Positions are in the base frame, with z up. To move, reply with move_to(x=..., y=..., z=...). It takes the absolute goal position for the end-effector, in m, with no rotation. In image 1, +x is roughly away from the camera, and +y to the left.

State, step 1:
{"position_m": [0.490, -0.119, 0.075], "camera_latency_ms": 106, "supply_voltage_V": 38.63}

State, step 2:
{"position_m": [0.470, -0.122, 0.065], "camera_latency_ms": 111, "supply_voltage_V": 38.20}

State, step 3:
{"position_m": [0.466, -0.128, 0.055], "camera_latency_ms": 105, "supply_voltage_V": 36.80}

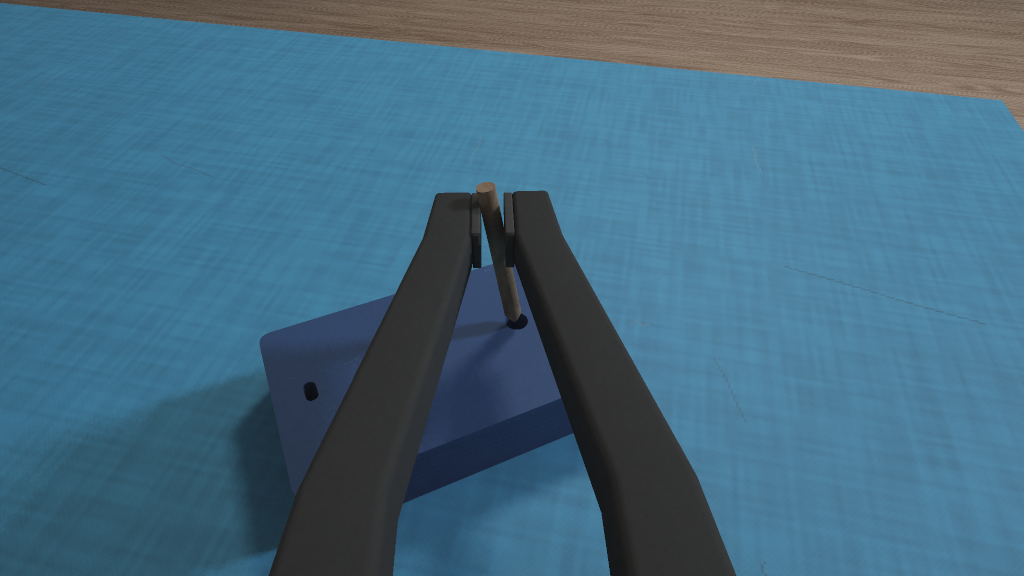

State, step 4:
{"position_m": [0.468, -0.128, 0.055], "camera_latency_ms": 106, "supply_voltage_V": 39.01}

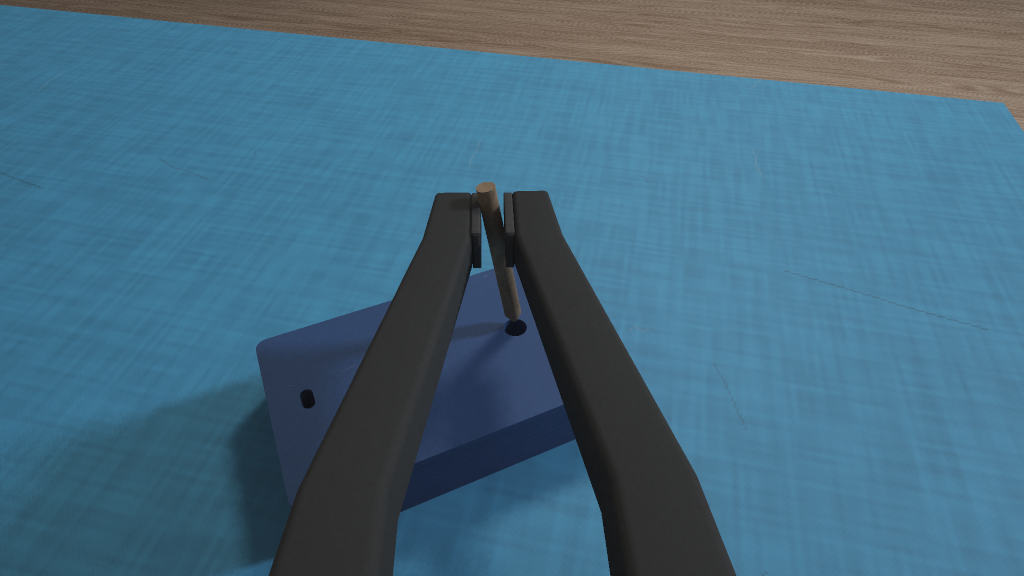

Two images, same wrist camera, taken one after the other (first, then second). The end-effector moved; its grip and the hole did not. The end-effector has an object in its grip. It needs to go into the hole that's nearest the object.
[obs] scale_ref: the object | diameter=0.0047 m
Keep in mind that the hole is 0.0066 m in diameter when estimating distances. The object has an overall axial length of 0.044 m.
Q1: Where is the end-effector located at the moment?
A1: [0.468, -0.128, 0.055]
